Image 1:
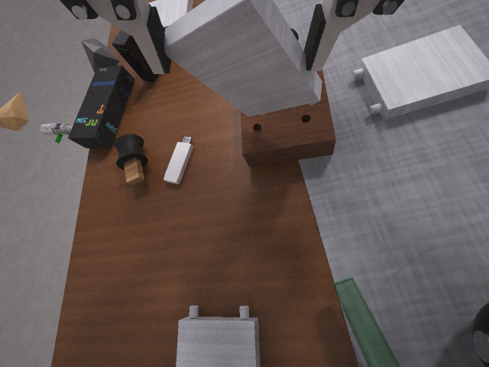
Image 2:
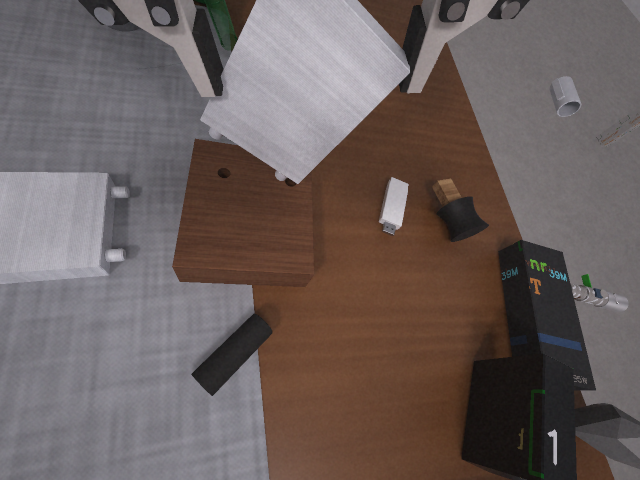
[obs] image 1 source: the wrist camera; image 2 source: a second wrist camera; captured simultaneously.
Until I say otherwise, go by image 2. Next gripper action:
Tilt the gripped piece's top 22° left and 4° toward the camera, pivoting on its tip. Turn it 14° counterclockwise, as seen from its top. Shift the gripped piece 5.5 mm right and 0.7 mm away from the camera. Then slide it straight in.

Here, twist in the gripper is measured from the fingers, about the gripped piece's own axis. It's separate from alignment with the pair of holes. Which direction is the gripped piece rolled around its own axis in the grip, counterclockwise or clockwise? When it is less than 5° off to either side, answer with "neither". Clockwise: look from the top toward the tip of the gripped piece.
clockwise

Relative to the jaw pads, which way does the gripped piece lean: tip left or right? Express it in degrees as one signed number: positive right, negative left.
-37
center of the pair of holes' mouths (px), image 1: (280, 123)
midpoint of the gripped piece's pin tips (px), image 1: (287, 106)
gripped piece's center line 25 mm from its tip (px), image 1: (266, 85)
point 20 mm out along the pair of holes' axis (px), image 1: (277, 104)
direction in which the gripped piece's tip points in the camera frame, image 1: [0.60, 0.19, 0.78]
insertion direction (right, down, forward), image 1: [0.25, 0.31, 0.92]
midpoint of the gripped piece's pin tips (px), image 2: (248, 157)
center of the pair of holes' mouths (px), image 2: (258, 177)
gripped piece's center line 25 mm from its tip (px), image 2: (275, 120)
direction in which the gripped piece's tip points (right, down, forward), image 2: [-0.60, 0.40, 0.69]
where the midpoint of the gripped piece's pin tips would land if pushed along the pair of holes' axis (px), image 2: (247, 176)
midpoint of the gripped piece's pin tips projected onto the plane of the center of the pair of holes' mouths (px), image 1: (288, 120)
